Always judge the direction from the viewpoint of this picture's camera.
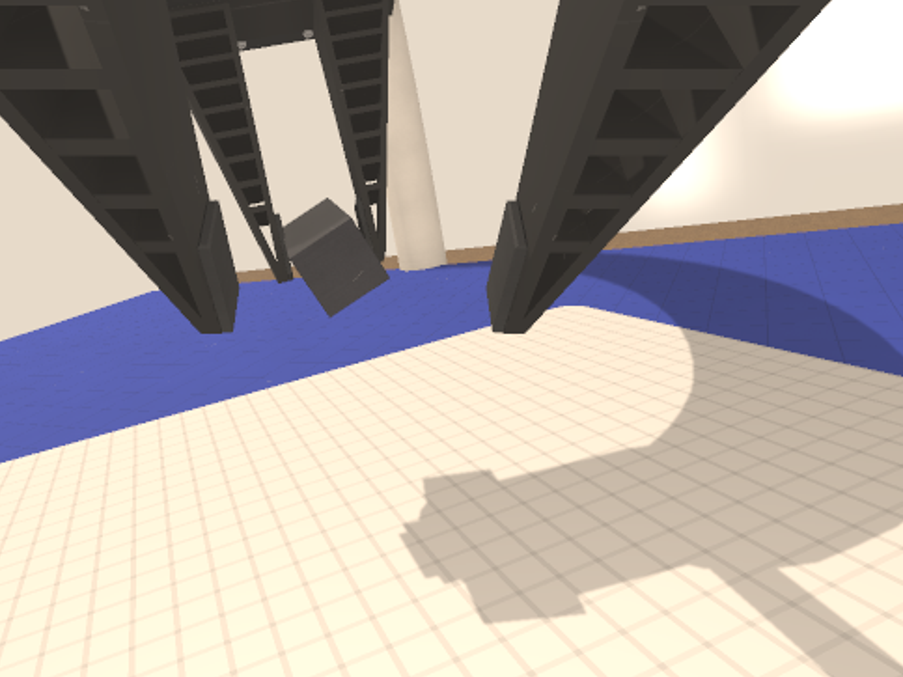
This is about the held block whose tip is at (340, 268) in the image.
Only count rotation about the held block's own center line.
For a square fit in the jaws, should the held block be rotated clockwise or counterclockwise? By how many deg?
Clockwise, 22°
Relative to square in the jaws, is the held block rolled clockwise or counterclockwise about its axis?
Counterclockwise
